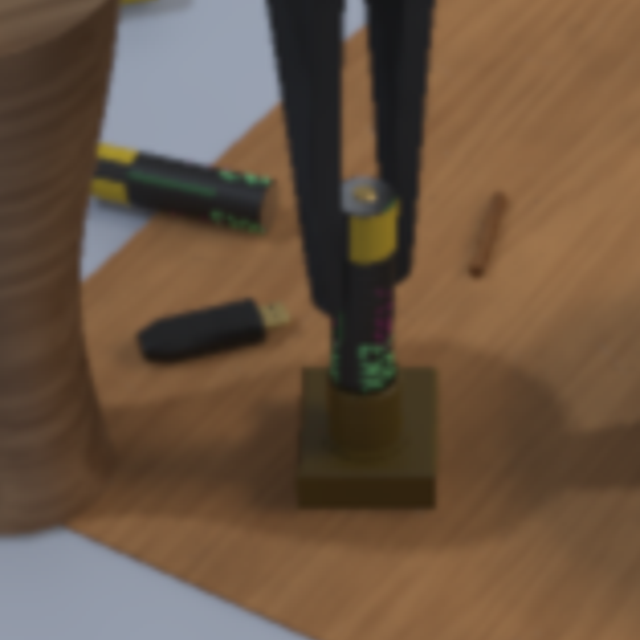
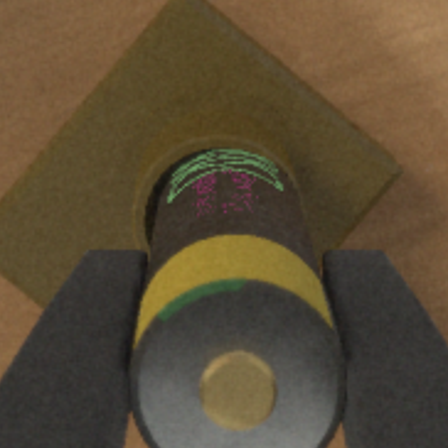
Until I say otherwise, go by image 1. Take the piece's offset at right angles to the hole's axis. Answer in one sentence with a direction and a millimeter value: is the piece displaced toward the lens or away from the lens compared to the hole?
It is displaced 1.0 mm toward the lens.
